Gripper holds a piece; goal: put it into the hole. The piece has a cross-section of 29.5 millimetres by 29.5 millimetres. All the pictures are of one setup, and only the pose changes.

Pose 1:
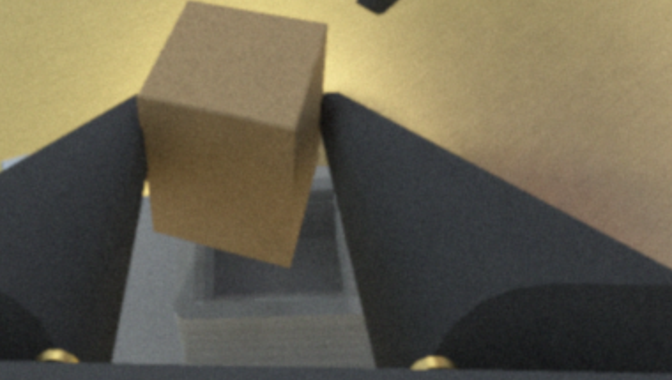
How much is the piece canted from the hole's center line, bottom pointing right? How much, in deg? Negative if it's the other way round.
-4.2
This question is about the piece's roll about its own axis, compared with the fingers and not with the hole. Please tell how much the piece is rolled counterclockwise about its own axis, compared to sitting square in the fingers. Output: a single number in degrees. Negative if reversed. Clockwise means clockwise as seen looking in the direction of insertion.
-16.7
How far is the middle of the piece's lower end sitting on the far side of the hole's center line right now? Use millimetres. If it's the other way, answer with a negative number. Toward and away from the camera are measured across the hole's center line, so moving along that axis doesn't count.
0
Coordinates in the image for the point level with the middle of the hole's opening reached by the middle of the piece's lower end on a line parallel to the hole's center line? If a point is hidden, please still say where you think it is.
x=244, y=237

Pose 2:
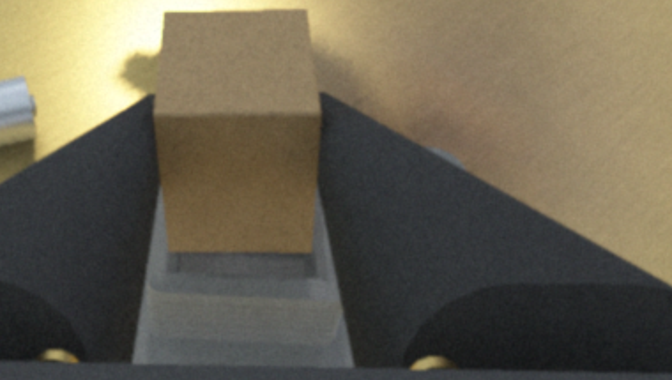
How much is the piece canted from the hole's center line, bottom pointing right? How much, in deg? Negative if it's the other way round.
4.5
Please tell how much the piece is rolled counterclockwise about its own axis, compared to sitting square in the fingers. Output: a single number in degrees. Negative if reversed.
0.0
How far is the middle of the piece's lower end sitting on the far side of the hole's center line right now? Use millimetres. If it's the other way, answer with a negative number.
-4
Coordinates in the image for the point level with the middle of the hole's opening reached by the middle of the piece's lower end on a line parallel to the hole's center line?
x=235, y=220

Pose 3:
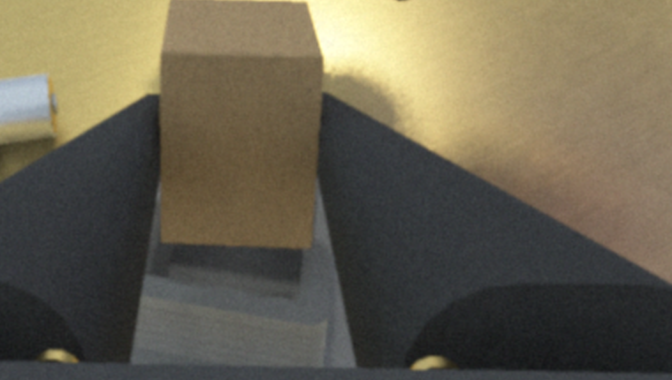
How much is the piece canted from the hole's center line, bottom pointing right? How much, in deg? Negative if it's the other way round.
-2.8
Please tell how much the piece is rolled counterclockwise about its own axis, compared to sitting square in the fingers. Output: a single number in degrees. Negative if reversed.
0.5
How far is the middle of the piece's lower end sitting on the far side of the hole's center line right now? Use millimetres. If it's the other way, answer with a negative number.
0
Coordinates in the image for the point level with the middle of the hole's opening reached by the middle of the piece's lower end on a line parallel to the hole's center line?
x=234, y=220

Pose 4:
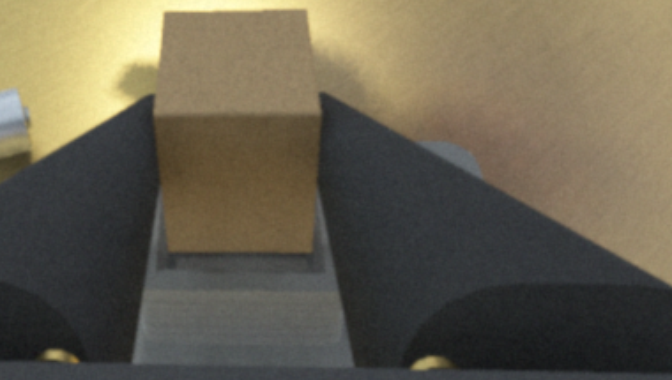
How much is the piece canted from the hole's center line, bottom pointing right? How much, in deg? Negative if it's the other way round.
0.0
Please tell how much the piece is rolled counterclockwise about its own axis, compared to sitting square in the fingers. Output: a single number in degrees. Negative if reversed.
0.0
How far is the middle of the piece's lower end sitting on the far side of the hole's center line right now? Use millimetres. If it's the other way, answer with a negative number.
0
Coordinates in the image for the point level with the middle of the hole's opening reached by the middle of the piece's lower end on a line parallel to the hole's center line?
x=238, y=202

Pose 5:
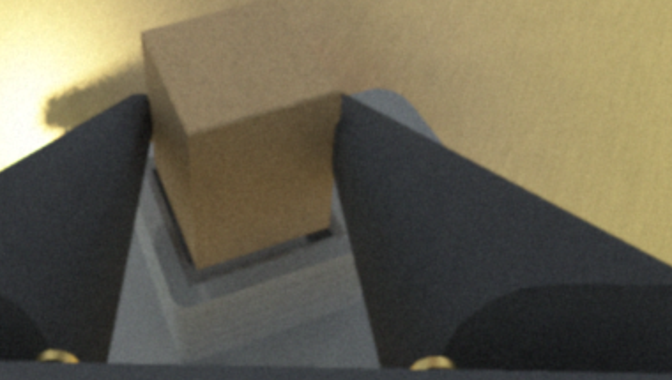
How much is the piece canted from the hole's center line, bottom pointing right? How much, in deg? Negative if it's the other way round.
-0.1
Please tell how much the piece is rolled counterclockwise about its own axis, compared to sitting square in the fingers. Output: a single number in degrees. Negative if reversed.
20.9
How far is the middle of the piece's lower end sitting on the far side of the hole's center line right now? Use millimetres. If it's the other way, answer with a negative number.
0
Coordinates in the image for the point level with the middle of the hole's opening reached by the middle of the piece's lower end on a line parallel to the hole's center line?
x=237, y=195

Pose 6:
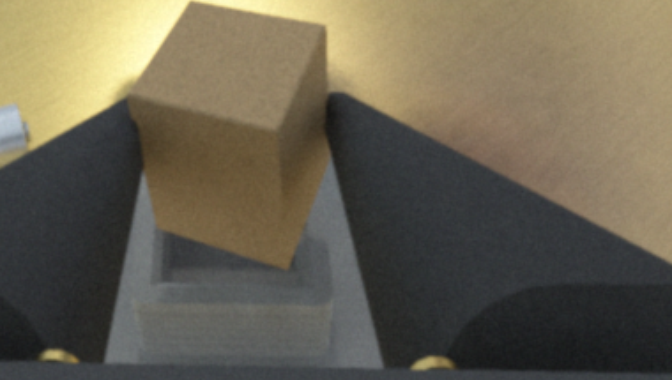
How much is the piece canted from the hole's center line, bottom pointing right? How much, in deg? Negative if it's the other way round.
3.9
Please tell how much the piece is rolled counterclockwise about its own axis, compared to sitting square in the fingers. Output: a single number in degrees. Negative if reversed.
-22.2
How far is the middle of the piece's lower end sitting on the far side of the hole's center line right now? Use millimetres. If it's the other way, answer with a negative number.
-2
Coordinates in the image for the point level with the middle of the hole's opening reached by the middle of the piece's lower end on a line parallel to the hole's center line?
x=245, y=225

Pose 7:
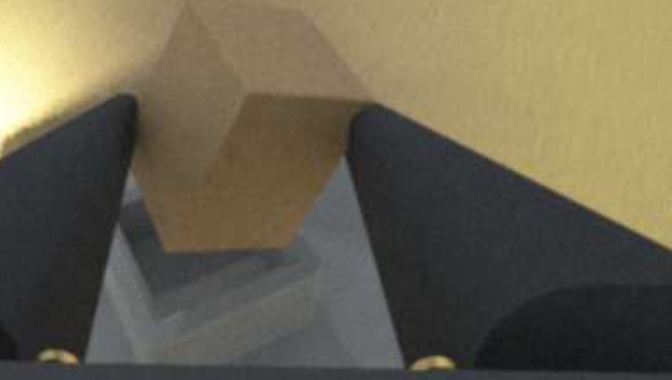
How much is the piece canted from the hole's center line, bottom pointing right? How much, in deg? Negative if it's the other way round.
-24.3
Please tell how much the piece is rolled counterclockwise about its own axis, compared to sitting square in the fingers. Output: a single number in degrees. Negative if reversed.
25.2
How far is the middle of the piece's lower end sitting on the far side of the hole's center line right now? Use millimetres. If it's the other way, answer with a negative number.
-3
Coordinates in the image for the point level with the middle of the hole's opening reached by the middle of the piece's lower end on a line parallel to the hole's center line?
x=203, y=242

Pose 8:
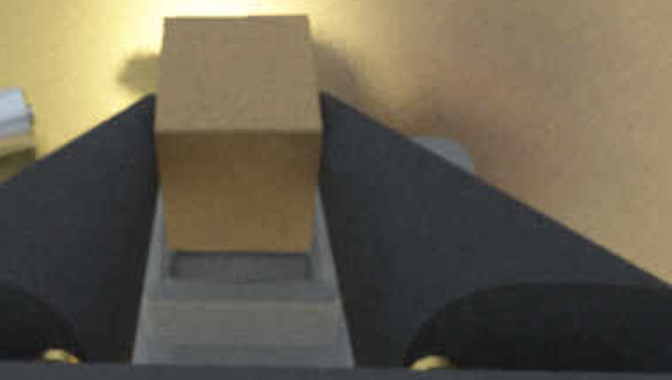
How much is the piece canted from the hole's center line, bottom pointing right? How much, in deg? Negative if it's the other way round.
-0.4
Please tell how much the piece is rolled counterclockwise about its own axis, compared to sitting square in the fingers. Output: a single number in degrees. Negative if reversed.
0.0
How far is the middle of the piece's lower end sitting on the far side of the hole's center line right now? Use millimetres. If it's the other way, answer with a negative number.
0
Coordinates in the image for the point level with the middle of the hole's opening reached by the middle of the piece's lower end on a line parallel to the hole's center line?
x=237, y=211
